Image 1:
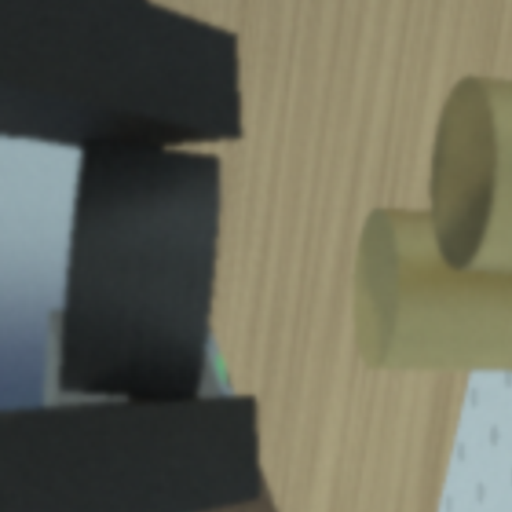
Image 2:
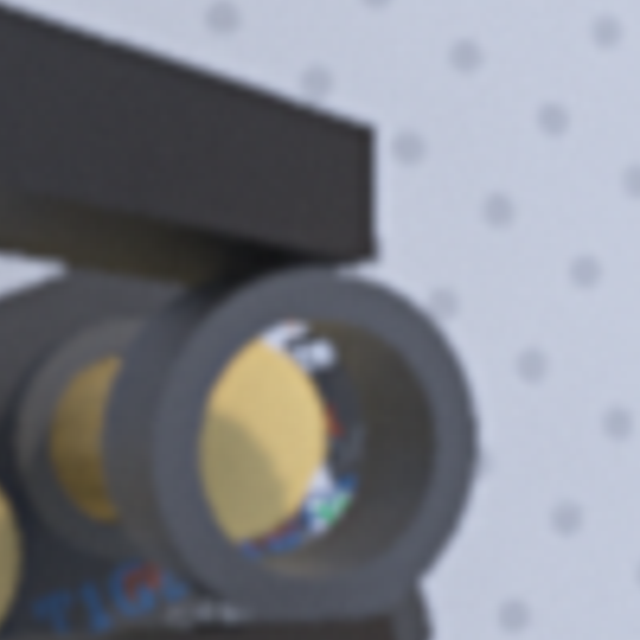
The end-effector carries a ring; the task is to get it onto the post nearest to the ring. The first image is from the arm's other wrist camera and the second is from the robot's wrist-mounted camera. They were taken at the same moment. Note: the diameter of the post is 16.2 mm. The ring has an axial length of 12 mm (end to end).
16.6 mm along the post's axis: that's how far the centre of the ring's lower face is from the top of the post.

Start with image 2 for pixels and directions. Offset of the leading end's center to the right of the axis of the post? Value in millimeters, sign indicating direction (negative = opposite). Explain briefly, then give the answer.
Leading end at x=255, y=437, post at x=225, y=437
Gap along the axis ≈ 16.6 mm
Pushed straight on, it lands at x=203, y=438
Its miss has a component of 22.1 px to the left
Scale that way ≈ 12.33 px/mm
Offset = 22.1 / 12.33 = 1.8 mm
Answer: -1.8
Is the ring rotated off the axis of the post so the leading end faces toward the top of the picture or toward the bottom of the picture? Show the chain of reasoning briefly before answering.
Leading end at x=255, y=437
10 mm back along its center line: x=310, y=447
If it were straight, that would be at x=293, y=436
The difference has a component of 11.3 px toward the bottom of the picture
At about 15.37 px/mm, that's 11.3 / 15.37 = 0.7 mm
Its back end leans asin(0.7 / 10) = 4° that way, so its leading end points toward the top of the picture
Answer: Up
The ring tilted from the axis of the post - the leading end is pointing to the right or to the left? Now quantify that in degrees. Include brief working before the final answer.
Leading end at x=255, y=437
10 mm back along its center line: x=310, y=447
If it were straight, that would be at x=293, y=436
The difference has a component of 17.3 px to the right
At about 14.61 px/mm, that's 17.3 / 14.61 = 1.2 mm
Its back end leans asin(1.2 / 10) = 7° that way, so its leading end points to the left
Answer: Left, 7°
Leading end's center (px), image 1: x=208, y=279
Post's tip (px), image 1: x=374, y=288
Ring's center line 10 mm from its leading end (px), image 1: x=95, y=267
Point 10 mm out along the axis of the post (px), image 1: x=274, y=284
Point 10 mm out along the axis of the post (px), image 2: x=257, y=436
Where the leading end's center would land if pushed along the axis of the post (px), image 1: x=380, y=286
